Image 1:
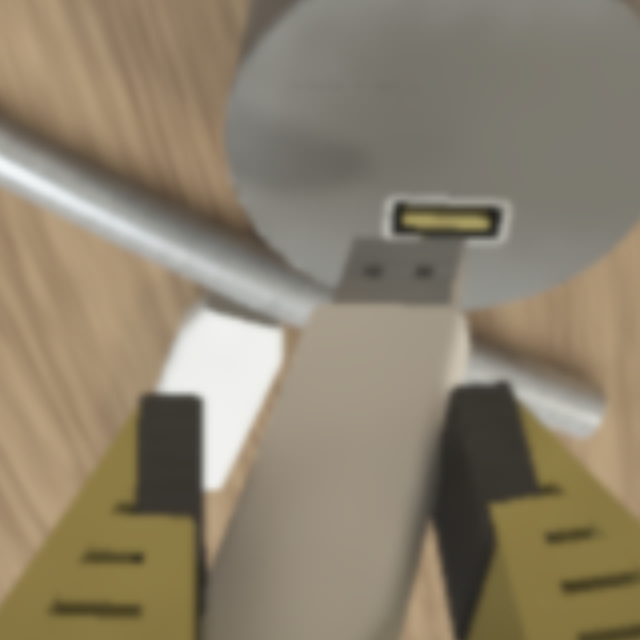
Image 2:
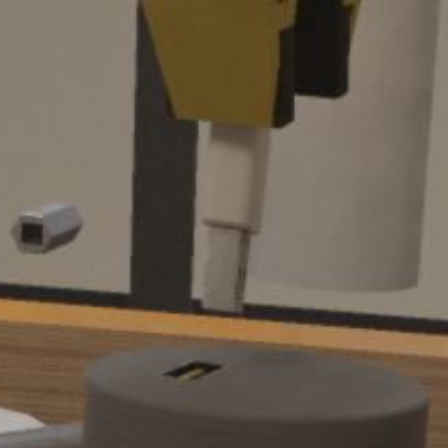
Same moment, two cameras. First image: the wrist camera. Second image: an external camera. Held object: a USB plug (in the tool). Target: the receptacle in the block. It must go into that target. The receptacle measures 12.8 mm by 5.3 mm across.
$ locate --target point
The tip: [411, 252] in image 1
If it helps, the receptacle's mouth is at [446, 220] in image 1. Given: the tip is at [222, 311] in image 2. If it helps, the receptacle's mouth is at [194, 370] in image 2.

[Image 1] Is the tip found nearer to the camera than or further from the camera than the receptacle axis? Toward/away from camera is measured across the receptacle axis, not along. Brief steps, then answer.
Image 1: tip at [411, 252], receptacle at [446, 220]
Image 2: tip at [222, 311], receptacle at [194, 370]
Let g be the gap along the axis, d the offset away from image 1's camera, and s the offset to the right in image 1
s ≈ -3.9 mm
In image 1 it looks 3.2 mm out along the axis: 0.65 g + 0.76 d + 0.02 s = 3.2
In image 2 it looks 8.8 mm out along the axis: 0.98 g + 0.05 d - 0.19 s = 8.8
Solving: g = 8.4 mm, d = -2.8 mm
=> Nearer
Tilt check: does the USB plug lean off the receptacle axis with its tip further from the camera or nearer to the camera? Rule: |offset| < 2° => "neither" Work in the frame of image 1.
neither
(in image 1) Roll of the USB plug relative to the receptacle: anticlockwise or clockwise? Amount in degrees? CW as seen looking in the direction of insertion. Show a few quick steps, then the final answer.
Across its tip, its midline runs from [356, 252] to [467, 252]
Matched to the receptacle, that would run from [355, 242] to [467, 261]
So it's rolled about 13° anticlockwise
=> Anticlockwise, 13°
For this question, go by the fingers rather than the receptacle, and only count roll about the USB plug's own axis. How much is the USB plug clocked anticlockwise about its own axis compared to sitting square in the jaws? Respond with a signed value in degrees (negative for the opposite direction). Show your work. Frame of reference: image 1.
Across its tip, its midline runs from [356, 252] to [467, 252]
Square in the fingers, that would run from [355, 242] to [467, 261]
So it's rolled about 13° anticlockwise
=> 13
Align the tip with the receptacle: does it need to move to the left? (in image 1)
No
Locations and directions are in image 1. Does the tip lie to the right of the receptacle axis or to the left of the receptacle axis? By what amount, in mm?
Left, 3.9 mm
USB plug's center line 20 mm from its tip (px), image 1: [372, 386]
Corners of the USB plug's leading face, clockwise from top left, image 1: [353, 236], [465, 235], [469, 268], [359, 267]
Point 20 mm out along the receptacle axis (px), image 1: [451, 347]
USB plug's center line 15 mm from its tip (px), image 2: [233, 208]
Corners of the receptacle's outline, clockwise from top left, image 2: [160, 375], [194, 361], [227, 365], [195, 380]
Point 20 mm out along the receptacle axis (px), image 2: [200, 231]
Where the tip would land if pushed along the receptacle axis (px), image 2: [219, 367]
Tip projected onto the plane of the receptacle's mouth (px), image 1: [411, 203]
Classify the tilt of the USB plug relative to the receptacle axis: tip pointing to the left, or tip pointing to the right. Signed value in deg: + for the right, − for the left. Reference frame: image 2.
-4
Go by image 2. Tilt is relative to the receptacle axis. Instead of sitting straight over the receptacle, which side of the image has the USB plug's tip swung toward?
Left
